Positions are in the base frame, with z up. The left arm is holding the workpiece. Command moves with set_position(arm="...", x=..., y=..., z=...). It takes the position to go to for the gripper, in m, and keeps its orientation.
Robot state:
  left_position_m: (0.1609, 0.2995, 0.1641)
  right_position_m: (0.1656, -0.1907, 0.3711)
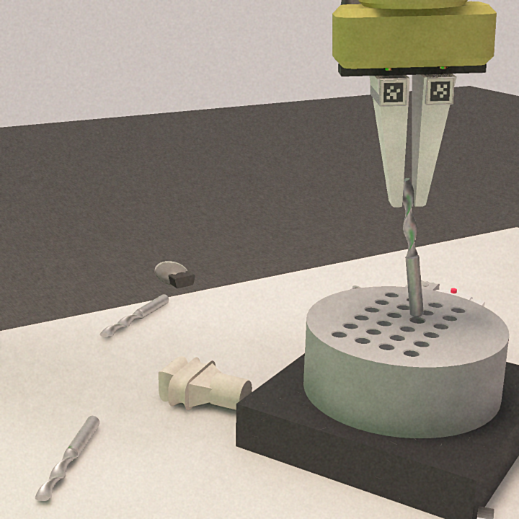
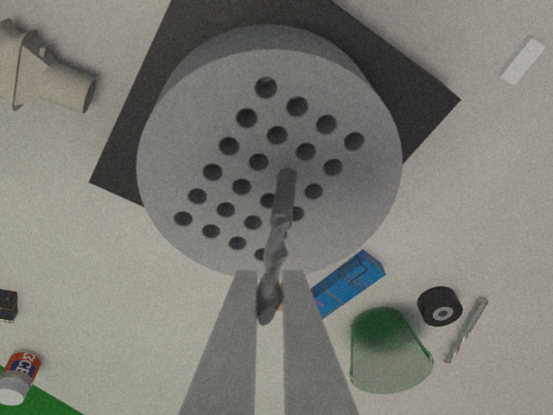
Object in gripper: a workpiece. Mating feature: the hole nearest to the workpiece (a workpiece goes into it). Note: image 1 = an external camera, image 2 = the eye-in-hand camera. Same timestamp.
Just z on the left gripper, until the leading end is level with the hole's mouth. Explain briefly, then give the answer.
Now at (0.1609, 0.2995, 0.1641)
Move by (0.0000, 0.0000, -0.0031)
x: 0.1609 + 0.0000 = 0.1609
y: 0.2995 + 0.0000 = 0.2995
z: 0.1641 - 0.0031 = 0.1610
=> set_position(arm="left", x=0.1609, y=0.2995, z=0.1610)
